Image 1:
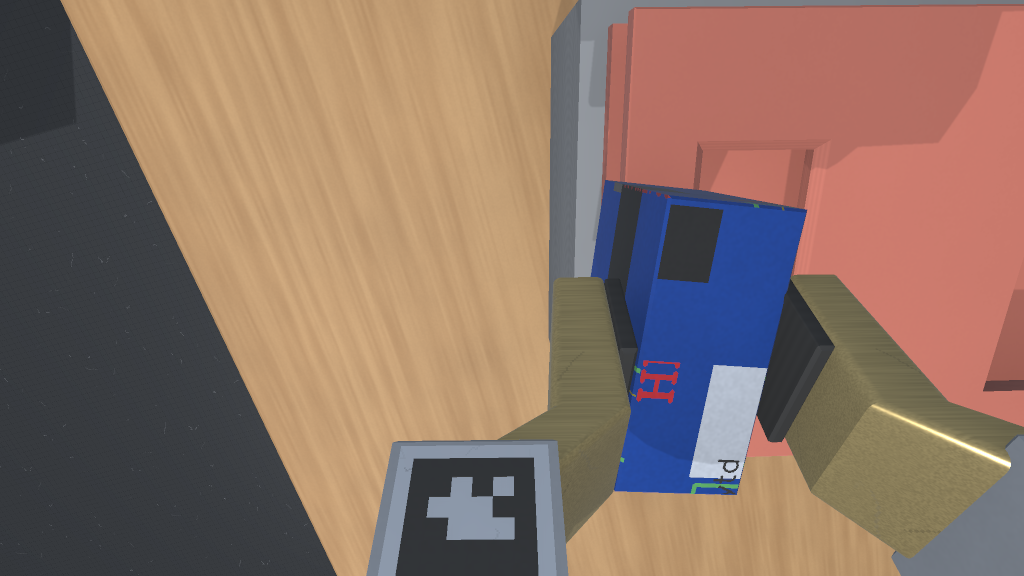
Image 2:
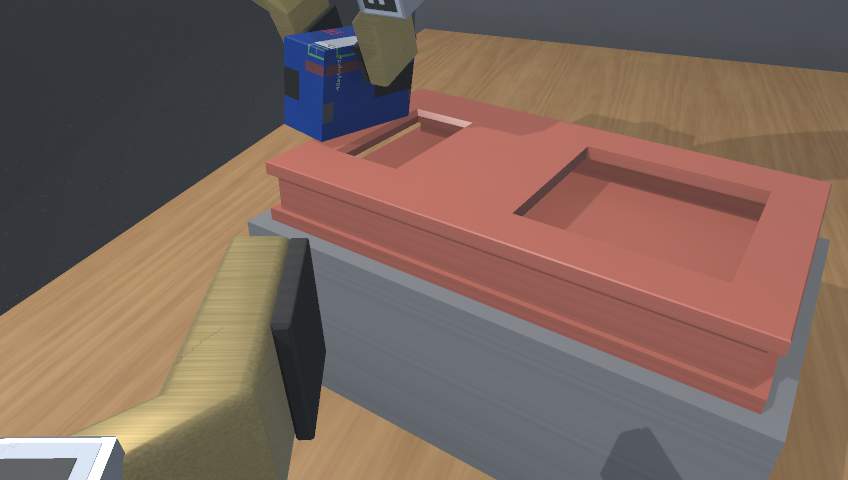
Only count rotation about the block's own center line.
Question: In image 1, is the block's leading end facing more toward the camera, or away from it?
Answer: Away
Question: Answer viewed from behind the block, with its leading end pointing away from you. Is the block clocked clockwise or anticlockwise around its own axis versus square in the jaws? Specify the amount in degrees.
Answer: Clockwise, 7 deg
